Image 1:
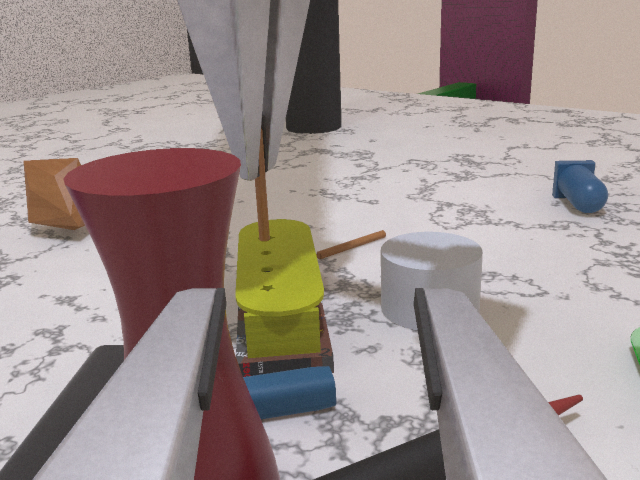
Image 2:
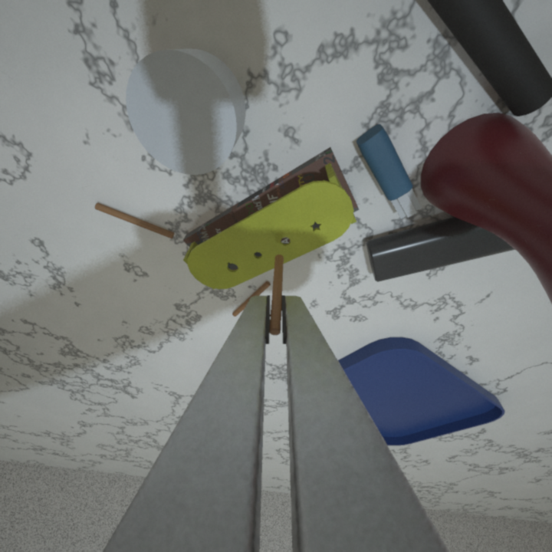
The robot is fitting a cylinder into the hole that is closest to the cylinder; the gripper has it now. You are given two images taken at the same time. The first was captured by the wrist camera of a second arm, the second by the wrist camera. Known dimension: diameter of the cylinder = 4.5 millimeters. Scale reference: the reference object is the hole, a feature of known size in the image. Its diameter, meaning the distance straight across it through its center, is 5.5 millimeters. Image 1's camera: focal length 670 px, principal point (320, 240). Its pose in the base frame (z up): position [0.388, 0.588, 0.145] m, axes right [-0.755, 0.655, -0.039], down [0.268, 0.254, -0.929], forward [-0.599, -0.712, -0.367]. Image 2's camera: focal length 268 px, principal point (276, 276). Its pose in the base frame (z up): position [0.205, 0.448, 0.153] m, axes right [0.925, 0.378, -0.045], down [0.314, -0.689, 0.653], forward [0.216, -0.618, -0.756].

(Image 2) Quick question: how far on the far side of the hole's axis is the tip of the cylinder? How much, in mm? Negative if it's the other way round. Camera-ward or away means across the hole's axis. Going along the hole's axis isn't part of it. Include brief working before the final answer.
Image 2: leading end at (279, 257), hole at (285, 241)
Image 1: leading end at (264, 239), hole at (266, 269)
Let g be the gap along the axis, d the offset away from image 2's camera, and s the offset to the right in image 2
s ≈ -2.9 mm
In image 2 it looks 8.3 mm out along the axis: 0.55 g + 0.83 d + 0.01 s = 8.3
In image 1 it looks 12.6 mm out along the axis: 0.92 g + 0.23 d - 0.33 s = 12.6
Solving: g = 12.2 mm, d = 2.0 mm
Answer: +2.0
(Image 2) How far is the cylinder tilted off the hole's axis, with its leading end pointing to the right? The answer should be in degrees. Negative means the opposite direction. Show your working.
Leading end at (279, 257)
30 mm back along its center line: (276, 298)
If it were straight, that would be at (276, 298)
The difference has a component of 0.0 px to the left
At about 2.27 px/mm, that's 0.0 / 2.27 = 0.0 mm
Its back end leans asin(0.0 / 30) = 0° that way
Answer: 0
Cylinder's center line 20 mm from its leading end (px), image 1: (261, 195)
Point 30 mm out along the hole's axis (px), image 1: (261, 203)
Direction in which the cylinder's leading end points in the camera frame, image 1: [0.04, 0.93, 0.37]
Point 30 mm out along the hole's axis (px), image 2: (284, 277)
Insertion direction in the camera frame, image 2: [0.05, -0.65, 0.76]
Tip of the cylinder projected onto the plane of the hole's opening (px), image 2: (280, 244)
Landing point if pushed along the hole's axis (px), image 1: (266, 266)
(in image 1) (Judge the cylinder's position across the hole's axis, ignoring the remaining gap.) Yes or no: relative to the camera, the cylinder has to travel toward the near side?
Yes
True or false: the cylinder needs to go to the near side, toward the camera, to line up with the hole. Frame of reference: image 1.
True
